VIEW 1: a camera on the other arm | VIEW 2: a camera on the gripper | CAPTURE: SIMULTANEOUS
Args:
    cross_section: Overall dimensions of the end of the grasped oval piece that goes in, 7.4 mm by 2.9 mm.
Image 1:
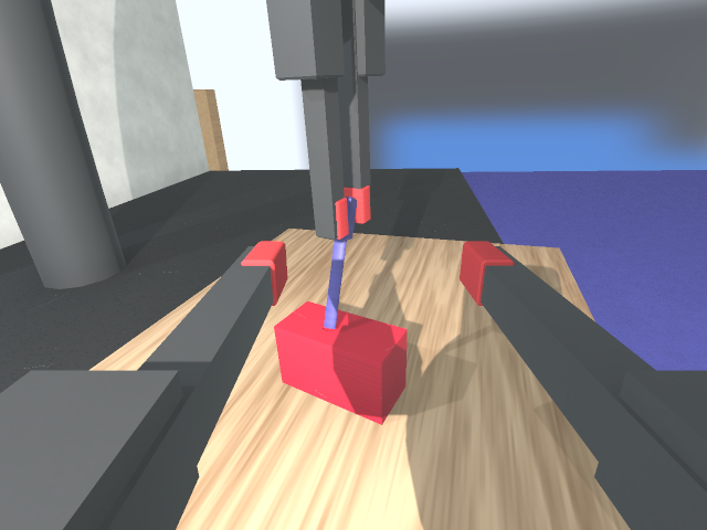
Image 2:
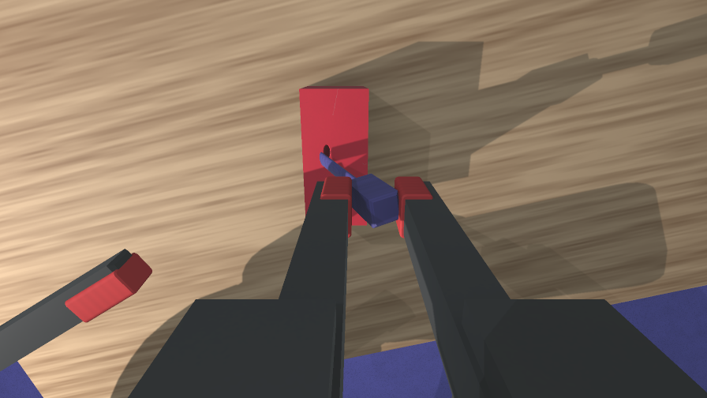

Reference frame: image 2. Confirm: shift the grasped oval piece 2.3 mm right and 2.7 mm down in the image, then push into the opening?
No. That move goes the wrong way. Swing the grasped oval piece's back end 18° left, pivoting on its leading end. Twist it 11° clockwise, as seen from its back end. Shift the grasped oval piece 2.3 mm right and 2.7 mm up in the image. Then push it straight in.
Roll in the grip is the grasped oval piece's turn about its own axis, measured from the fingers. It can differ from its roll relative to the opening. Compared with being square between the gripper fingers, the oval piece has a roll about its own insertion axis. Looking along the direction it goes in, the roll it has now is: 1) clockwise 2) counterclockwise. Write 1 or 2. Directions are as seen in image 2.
2
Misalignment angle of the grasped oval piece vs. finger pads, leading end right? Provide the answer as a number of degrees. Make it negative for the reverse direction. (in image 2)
-21
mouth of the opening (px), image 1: (328, 329)
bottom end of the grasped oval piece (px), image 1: (329, 327)
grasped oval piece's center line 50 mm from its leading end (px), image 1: (340, 242)
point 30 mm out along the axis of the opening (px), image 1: (324, 284)
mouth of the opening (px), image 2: (326, 152)
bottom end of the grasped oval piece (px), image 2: (322, 158)
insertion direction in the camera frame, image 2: [-0.04, -0.33, 0.94]
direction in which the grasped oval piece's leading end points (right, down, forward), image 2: [-0.35, -0.32, 0.88]
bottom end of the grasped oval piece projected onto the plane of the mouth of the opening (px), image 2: (322, 157)
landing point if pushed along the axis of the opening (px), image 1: (329, 332)
